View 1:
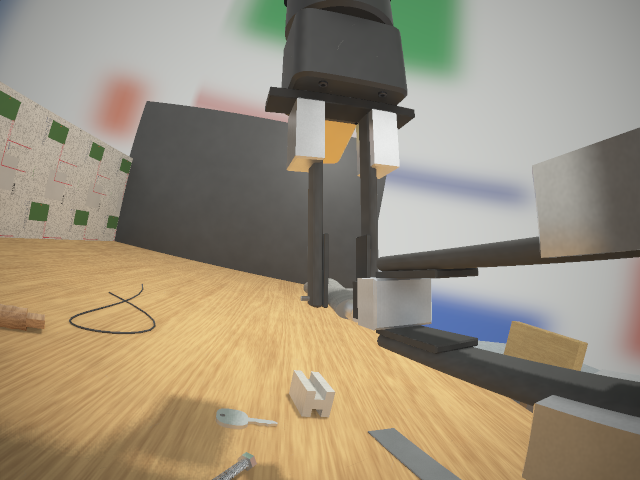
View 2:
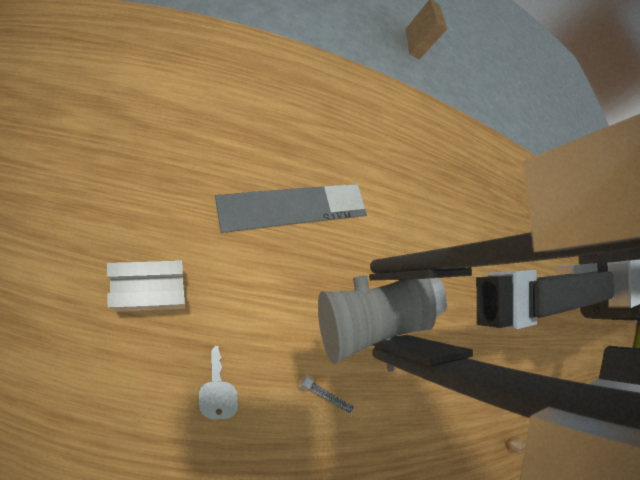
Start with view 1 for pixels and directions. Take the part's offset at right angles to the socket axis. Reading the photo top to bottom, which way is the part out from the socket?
Toward the bottom

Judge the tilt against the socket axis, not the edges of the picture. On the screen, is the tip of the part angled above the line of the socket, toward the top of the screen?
No

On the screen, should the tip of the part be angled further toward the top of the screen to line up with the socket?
Yes

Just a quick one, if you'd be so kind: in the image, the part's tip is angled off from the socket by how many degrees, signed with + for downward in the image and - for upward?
+10°

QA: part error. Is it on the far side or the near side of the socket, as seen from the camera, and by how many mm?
Far side, 5.6 mm

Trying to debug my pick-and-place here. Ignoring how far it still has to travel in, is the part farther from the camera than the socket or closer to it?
Farther

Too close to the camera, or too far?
Too far.

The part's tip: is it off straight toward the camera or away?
Away, by 11°.

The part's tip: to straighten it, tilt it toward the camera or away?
Toward, by 11°.

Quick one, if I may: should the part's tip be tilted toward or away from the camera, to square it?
Toward
